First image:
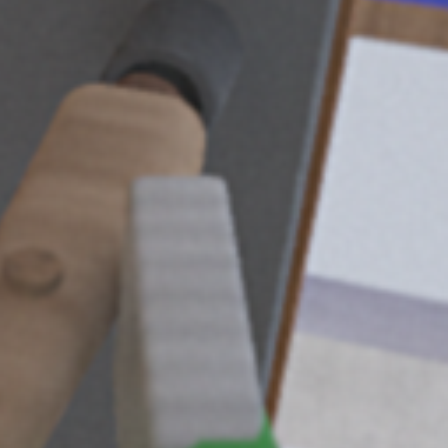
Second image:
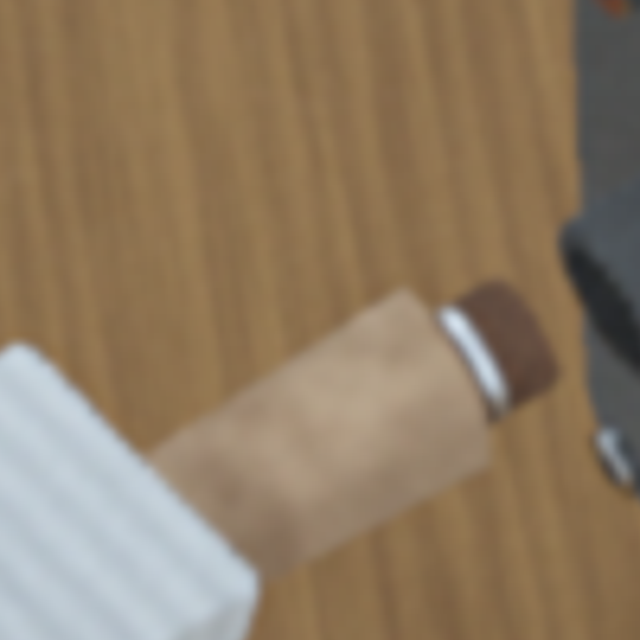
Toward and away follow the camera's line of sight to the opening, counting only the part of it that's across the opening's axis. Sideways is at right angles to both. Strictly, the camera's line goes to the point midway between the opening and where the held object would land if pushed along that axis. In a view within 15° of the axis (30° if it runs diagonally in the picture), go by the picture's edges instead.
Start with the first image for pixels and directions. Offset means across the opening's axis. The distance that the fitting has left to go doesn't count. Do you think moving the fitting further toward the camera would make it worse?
Yes
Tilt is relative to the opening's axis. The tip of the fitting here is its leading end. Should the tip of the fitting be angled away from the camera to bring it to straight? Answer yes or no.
no
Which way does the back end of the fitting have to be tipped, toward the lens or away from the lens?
Away from the lens
